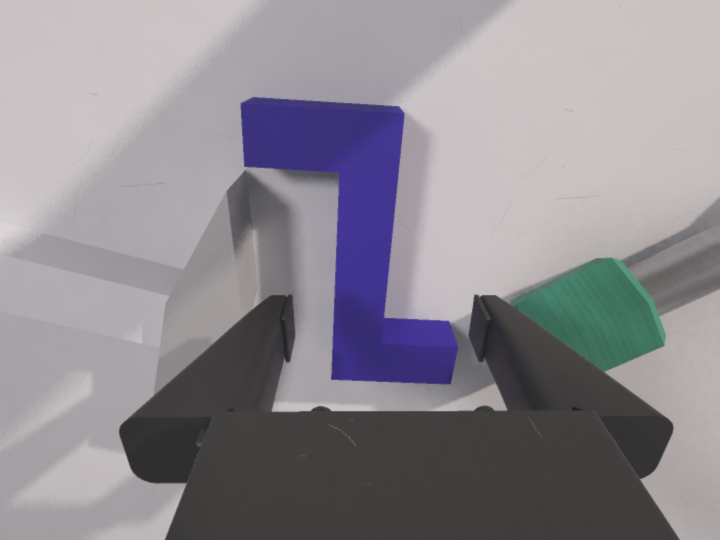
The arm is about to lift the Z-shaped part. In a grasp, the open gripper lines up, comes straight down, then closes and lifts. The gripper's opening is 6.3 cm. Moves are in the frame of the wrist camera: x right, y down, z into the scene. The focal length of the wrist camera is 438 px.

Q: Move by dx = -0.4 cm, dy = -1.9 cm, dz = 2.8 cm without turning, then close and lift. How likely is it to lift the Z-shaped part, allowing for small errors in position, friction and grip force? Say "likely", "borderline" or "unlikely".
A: likely
